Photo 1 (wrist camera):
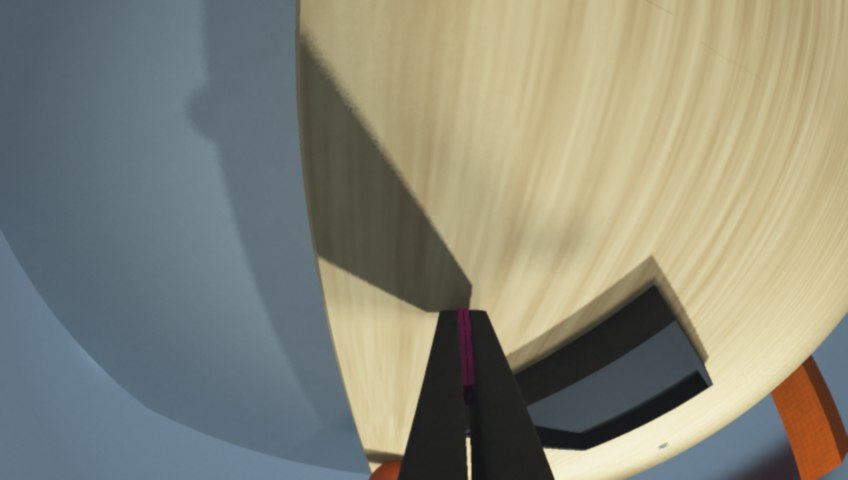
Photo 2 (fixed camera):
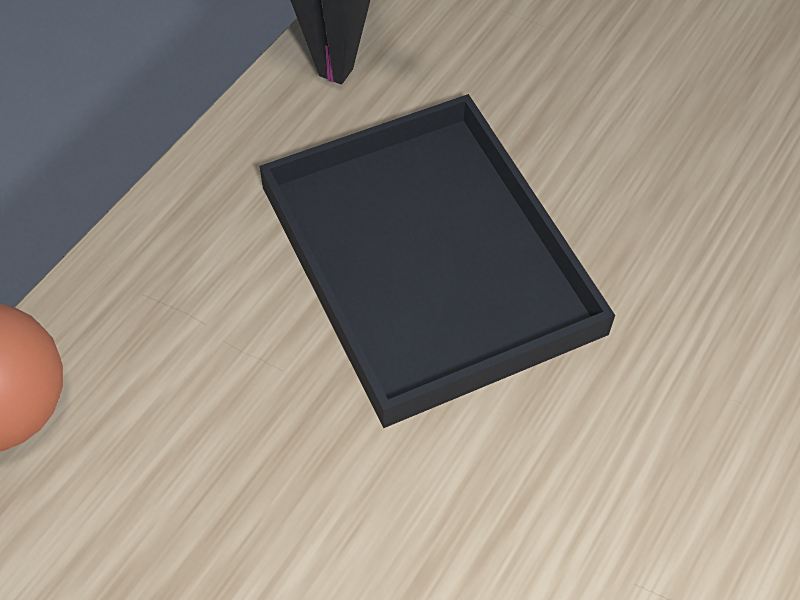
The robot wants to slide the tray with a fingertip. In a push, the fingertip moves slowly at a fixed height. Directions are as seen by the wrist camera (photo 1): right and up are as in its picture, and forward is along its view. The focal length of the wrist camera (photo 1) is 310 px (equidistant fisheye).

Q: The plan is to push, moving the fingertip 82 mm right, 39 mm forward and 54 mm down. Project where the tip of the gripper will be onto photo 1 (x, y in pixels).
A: (596, 387)

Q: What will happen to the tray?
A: It slides along with almost no turn.
